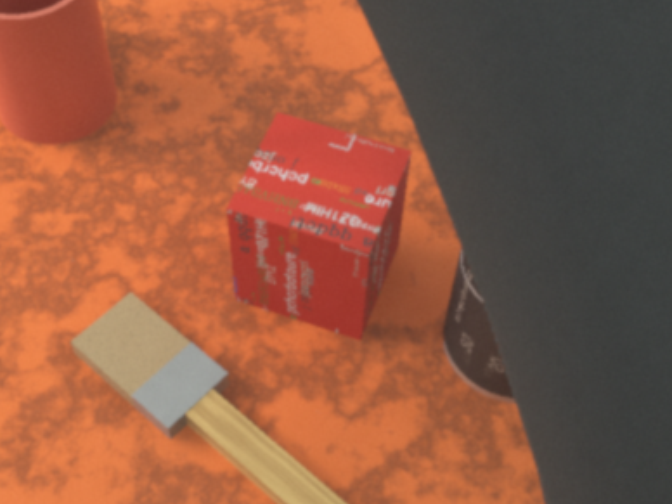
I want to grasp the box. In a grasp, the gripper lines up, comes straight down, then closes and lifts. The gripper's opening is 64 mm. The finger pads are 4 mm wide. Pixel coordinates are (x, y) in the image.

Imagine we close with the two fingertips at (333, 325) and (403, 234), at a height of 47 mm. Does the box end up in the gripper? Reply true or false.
false
